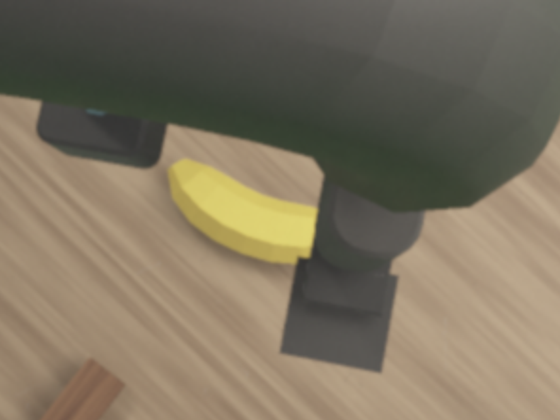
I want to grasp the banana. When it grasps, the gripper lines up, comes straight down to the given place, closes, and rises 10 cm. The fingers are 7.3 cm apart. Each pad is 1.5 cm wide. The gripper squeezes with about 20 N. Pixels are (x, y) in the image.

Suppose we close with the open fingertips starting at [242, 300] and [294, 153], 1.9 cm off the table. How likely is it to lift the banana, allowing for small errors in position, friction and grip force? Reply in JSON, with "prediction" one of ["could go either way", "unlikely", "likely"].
{"prediction": "could go either way"}
